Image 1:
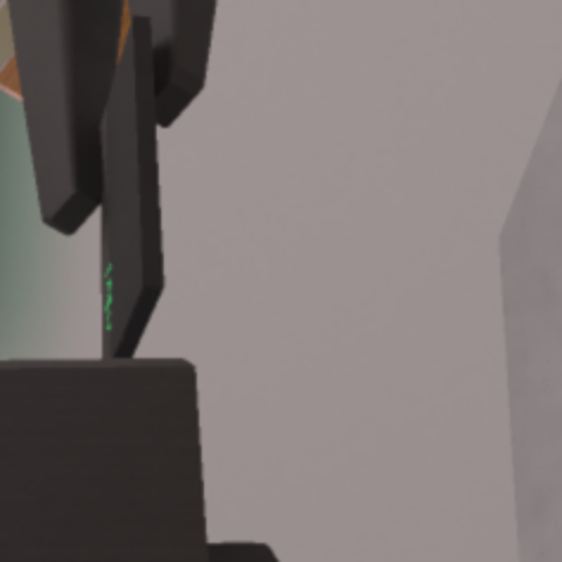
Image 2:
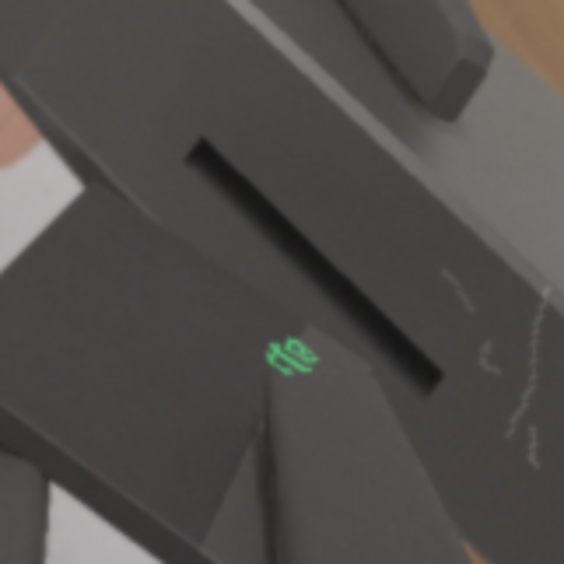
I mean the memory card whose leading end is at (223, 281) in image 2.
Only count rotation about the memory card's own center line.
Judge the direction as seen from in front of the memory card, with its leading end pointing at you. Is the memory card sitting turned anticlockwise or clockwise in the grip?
anticlockwise

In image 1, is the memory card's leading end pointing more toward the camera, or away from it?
toward

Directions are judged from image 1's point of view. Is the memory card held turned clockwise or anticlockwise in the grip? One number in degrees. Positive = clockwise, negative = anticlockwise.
-27

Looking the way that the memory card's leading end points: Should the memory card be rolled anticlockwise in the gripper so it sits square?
yes
